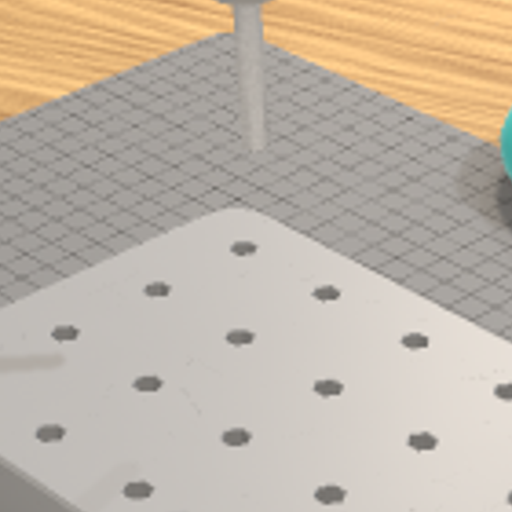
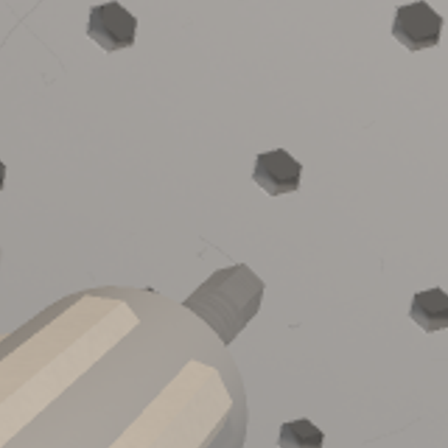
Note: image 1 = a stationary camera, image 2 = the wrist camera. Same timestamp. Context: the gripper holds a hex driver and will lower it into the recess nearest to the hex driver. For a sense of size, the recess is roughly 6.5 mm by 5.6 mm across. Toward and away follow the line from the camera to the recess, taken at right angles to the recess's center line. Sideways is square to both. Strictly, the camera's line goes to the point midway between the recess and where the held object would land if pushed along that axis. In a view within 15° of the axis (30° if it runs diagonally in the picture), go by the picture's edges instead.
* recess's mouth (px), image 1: (239, 336)
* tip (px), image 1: (255, 147)
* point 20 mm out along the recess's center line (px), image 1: (239, 256)
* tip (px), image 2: (238, 289)
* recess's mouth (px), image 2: (276, 173)
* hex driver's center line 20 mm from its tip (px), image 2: (183, 346)
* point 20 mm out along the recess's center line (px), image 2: (249, 226)
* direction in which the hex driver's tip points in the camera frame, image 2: [0.08, -0.23, 0.97]
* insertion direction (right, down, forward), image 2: [0.01, -0.35, 0.94]
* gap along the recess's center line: 45.0 mm
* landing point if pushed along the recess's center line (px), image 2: (301, 158)
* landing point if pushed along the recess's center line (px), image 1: (255, 332)
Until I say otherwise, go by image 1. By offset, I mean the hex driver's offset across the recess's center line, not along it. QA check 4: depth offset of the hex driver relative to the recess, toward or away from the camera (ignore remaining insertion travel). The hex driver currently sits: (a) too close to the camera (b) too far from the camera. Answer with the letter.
b
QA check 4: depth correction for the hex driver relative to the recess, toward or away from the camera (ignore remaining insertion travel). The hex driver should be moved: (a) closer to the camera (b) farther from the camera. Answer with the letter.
a
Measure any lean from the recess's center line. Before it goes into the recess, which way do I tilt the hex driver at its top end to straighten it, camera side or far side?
Camera side
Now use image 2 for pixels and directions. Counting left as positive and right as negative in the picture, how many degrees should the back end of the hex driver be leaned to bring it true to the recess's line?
-6.5°
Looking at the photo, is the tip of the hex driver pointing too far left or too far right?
It's pointing too far right.
